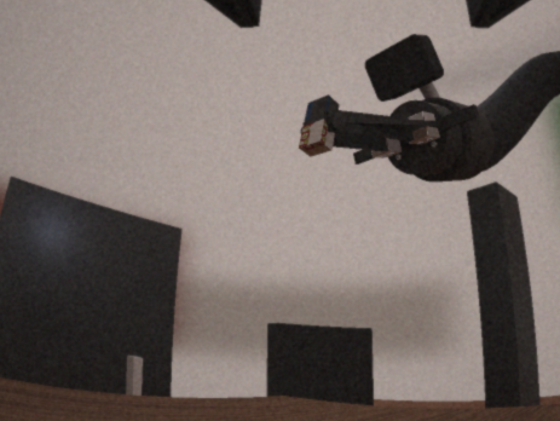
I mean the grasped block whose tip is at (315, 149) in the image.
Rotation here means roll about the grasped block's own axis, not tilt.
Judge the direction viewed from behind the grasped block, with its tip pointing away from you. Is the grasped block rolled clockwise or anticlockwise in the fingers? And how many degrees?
7.7° anticlockwise
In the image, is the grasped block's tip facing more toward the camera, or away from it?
toward
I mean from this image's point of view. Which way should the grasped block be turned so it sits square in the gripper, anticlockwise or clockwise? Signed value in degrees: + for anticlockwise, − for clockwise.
+7.7
